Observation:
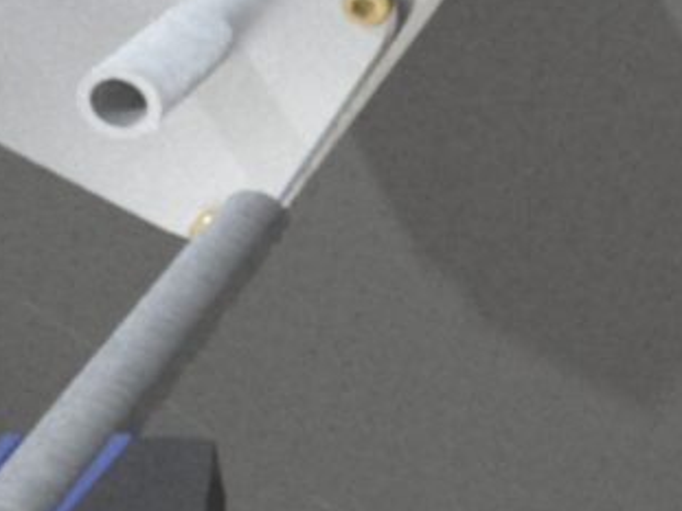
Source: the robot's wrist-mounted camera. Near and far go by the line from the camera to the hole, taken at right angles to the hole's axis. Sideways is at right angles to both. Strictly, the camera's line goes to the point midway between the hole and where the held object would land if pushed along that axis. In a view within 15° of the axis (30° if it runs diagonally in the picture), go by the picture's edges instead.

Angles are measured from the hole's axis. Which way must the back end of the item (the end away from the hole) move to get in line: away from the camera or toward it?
Toward it
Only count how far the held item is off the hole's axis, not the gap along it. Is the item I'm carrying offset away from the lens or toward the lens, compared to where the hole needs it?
It's offset toward the lens.
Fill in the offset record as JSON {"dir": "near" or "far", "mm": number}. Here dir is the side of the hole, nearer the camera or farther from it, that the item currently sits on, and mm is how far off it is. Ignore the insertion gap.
{"dir": "near", "mm": 23.2}
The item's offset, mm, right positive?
19.4 mm
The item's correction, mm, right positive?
-19.4 mm
